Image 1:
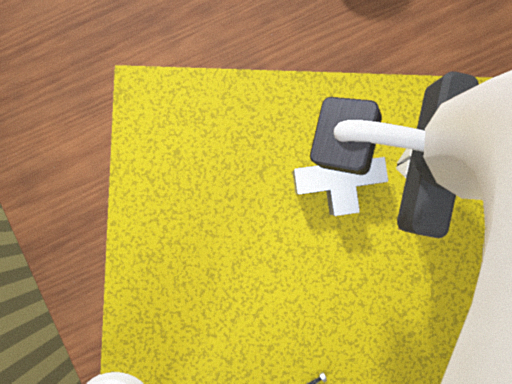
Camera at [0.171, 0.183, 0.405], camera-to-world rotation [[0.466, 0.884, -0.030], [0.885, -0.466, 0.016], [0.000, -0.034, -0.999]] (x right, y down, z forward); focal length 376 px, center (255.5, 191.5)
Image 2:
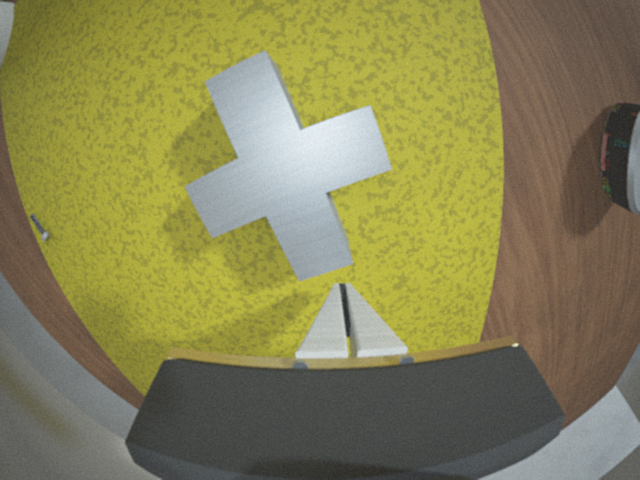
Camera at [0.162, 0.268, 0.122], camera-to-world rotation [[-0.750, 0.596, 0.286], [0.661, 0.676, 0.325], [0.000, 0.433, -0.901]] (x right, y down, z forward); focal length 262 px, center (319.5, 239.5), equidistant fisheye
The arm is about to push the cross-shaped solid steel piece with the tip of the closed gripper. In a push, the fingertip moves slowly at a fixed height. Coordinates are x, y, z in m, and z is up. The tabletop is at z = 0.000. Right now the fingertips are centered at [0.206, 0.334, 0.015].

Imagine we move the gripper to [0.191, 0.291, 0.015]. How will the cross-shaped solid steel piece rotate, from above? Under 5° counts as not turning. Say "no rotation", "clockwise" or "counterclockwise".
no rotation
